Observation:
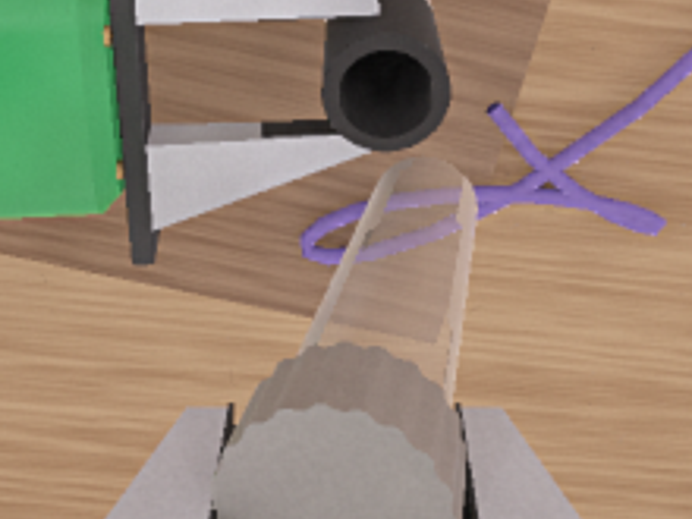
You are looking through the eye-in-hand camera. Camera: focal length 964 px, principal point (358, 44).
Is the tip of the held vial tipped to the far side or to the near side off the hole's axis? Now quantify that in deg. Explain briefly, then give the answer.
Tip at (425, 205)
50 mm back along its center line: (393, 313)
If it were straight, that would be at (448, 370)
The difference has a component of 55.7 px to the near side
At about 5.32 px/mm, that's 55.7 / 5.32 = 10.5 mm
Its tail end leans asin(10.5 / 50) = 12° that way, so its tip points to the far side
Answer: 12° to the far side

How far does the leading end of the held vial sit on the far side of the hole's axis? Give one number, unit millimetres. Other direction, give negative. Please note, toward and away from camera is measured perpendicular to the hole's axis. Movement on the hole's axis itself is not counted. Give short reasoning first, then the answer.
Tip at (425, 205), hole at (386, 94)
Gap along the axis ≈ 38.9 mm
Pushed straight in, it lands at (413, 123)
Its miss has a component of 31.3 px to the far side
Scale that way ≈ 3.78 px/mm
Offset = 31.3 / 3.78 = 8.3 mm
Answer: 8.3

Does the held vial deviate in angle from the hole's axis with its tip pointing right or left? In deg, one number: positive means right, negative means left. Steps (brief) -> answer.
Tip at (425, 205)
50 mm back along its center line: (393, 313)
If it were straight, that would be at (448, 370)
The difference has a component of 48.2 px left
At about 6.47 px/mm, that's 48.2 / 6.47 = 7.4 mm
Its tail end leans asin(7.4 / 50) = 9° that way, so its tip points right
Answer: 9

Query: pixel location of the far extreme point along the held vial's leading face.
(428, 250)

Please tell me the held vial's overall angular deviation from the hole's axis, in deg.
15
